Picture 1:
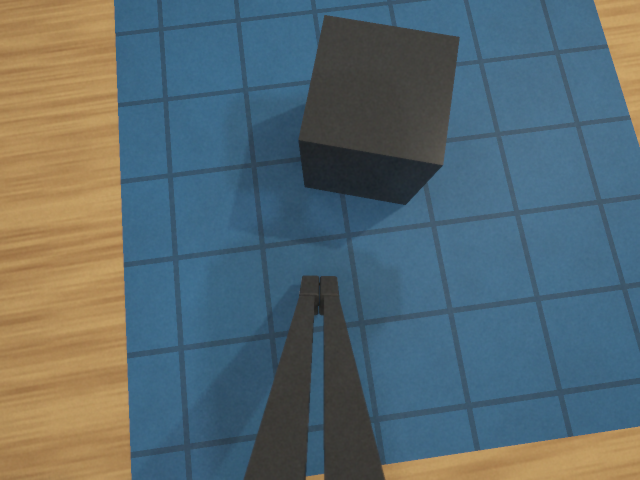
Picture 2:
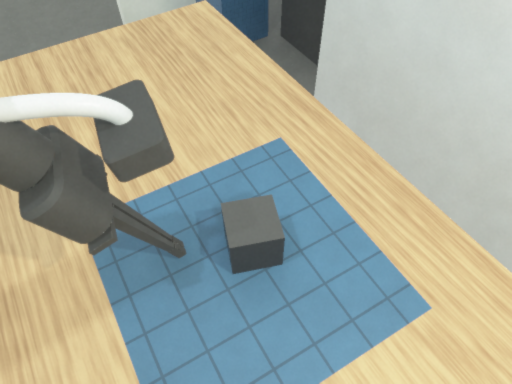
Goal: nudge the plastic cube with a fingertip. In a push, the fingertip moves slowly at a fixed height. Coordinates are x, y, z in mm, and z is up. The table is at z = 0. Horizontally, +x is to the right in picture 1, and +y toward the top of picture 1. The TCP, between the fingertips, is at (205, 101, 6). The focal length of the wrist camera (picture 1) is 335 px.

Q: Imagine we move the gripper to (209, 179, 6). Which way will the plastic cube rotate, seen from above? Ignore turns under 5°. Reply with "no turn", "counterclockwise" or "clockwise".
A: clockwise

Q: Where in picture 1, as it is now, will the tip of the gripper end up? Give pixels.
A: (326, 129)

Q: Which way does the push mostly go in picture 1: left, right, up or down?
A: up
